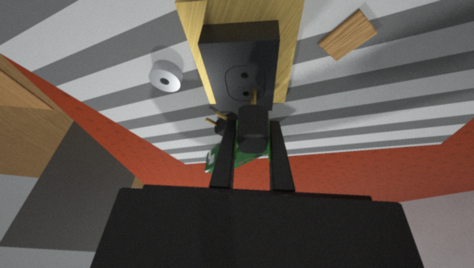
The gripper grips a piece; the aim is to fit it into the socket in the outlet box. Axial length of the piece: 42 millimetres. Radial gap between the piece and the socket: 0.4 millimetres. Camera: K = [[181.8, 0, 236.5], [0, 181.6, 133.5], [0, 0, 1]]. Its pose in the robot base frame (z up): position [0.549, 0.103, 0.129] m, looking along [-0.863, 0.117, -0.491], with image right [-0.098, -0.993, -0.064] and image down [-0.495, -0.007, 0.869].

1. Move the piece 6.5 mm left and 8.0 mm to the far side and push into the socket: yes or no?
No. That move goes the wrong way. Tilt the piece's back end 6° to the near side, pivoting on its leading end. Twist it 2° counterclockwise, as seen from its back end. Shift the piece 6.5 mm left and 8.0 mm to the near side. Then slide it straight in.
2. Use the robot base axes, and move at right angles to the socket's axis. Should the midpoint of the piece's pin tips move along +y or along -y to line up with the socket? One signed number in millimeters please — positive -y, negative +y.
-5.9
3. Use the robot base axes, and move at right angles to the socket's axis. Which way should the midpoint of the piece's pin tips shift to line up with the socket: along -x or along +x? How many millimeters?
8.4 mm +x
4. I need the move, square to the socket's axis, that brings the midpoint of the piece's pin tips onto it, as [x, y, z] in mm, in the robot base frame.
[8.4, 5.9, 0.0]
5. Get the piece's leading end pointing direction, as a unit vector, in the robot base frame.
[0.10, 0.00, -0.99]
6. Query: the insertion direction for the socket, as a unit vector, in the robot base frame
[0.00, 0.00, -1.00]
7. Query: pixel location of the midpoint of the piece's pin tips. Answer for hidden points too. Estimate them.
(253, 96)
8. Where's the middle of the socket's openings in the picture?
(245, 85)
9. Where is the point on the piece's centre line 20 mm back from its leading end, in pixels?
(252, 119)
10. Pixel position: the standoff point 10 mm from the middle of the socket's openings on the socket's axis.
(244, 95)
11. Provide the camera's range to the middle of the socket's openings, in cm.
14.4 cm
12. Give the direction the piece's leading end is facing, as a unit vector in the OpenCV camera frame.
[0.05, -0.91, 0.40]
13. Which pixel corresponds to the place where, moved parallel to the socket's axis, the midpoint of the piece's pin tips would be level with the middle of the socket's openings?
(253, 92)
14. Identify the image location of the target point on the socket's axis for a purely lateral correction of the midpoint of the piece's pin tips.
(245, 89)
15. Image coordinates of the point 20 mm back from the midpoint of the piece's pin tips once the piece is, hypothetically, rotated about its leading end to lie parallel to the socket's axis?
(252, 117)
